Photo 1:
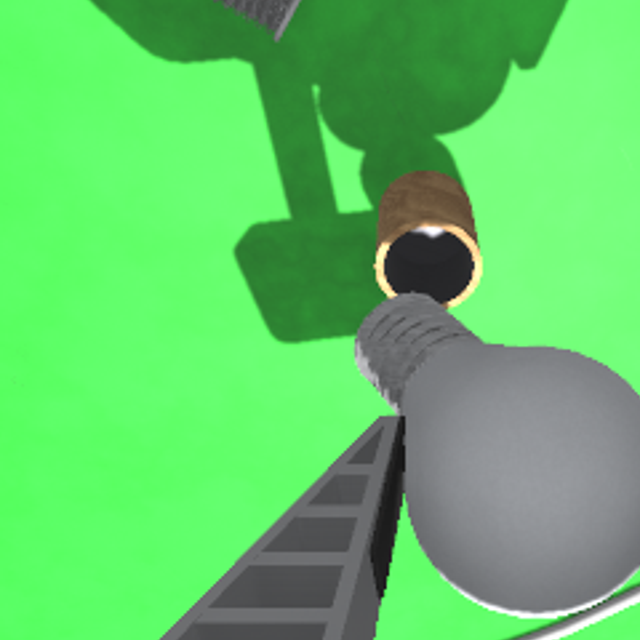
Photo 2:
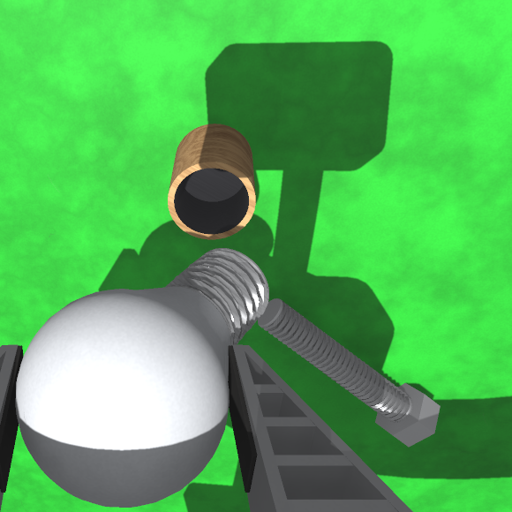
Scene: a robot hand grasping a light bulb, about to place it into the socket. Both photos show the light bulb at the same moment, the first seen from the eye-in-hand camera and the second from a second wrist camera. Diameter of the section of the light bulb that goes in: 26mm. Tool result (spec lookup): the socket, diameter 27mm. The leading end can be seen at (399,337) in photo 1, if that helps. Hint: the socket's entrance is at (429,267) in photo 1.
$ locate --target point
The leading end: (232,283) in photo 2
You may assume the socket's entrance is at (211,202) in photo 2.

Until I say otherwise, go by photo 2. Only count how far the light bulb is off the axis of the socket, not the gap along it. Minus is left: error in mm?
7.5 mm
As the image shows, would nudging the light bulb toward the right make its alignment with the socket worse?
Yes
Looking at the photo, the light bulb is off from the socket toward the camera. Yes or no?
No
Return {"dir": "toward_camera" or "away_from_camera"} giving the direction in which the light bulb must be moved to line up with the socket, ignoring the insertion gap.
{"dir": "toward_camera"}
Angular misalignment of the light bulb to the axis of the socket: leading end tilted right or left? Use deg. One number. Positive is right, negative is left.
+27.6
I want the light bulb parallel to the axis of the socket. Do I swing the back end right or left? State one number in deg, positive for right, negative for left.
+27.6
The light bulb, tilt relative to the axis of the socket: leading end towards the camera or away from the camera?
away
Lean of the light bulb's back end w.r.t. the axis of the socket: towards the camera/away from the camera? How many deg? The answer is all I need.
towards, 2.7°
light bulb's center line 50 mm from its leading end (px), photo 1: (516,456)
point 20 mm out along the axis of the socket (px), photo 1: (431,303)
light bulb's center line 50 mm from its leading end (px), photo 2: (138,377)
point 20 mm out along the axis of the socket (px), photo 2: (209,230)
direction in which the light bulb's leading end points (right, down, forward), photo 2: [0.59, -0.45, 0.67]
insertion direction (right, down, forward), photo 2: [0.15, -0.56, 0.81]
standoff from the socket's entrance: 42.2 mm
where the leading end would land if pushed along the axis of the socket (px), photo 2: (231,216)
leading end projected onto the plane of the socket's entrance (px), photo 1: (400,254)
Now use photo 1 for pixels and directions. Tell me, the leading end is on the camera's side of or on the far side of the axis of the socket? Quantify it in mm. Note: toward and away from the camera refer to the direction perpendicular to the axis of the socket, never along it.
camera's side, 4.6 mm
